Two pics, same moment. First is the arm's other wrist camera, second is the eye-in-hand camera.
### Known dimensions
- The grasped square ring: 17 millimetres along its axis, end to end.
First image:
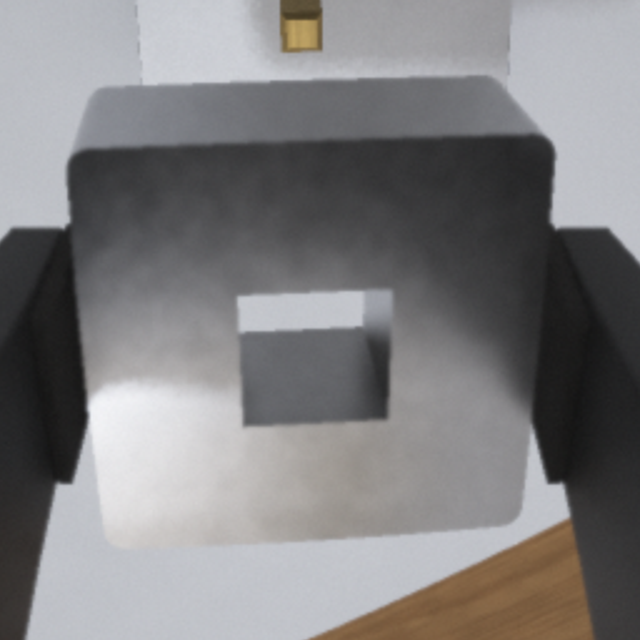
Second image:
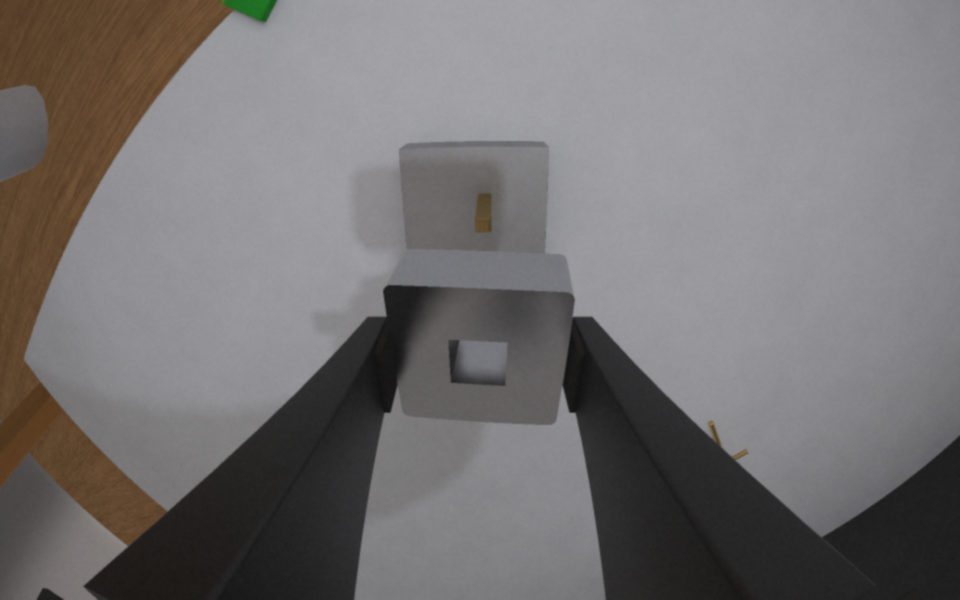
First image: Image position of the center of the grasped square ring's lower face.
[299, 272]

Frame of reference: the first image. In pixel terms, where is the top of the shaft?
[301, 33]

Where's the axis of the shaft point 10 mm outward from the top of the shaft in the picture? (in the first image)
[303, 54]

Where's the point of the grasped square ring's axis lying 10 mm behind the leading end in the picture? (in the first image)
[308, 321]

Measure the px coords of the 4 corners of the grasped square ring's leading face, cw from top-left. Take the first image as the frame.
[85, 86], [504, 74], [481, 426], [116, 445]

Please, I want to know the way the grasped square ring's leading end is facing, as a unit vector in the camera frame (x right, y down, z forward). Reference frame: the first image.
[-0.09, -0.36, 0.93]

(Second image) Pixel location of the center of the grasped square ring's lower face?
[484, 319]

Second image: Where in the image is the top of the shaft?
[483, 225]

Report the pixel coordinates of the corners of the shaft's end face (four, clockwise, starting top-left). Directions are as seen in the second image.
[477, 220], [488, 220], [488, 230], [477, 230]

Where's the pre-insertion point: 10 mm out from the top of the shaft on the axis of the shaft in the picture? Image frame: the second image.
[482, 233]

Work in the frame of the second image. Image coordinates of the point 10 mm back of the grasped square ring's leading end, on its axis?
[480, 344]

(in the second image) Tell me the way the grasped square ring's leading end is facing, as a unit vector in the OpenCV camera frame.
[0.09, -0.53, 0.84]

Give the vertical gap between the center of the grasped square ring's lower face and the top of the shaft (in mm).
74.2

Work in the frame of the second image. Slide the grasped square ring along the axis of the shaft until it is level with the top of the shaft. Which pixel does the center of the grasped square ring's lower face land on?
[487, 225]

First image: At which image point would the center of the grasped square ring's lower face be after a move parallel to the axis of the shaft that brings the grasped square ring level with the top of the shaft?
[290, 35]

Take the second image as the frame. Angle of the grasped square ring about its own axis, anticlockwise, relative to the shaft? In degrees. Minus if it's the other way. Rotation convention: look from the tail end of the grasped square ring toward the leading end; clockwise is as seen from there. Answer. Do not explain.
-1

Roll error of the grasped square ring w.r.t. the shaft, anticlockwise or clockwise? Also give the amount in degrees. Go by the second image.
1 degree clockwise

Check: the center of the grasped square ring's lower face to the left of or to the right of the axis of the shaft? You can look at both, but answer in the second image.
Right

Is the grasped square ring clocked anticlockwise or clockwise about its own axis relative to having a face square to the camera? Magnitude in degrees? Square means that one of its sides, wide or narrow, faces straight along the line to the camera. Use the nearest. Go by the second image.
7 degrees anticlockwise

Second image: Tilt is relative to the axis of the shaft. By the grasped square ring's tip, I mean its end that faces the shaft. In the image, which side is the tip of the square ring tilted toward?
Right

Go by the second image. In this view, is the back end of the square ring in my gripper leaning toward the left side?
Yes

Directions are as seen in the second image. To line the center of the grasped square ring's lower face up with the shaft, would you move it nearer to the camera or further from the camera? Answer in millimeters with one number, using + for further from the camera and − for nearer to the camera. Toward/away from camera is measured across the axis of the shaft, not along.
+0.3

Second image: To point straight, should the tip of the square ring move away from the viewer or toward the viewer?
away

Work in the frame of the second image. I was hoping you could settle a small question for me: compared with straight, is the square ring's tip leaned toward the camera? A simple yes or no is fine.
Yes
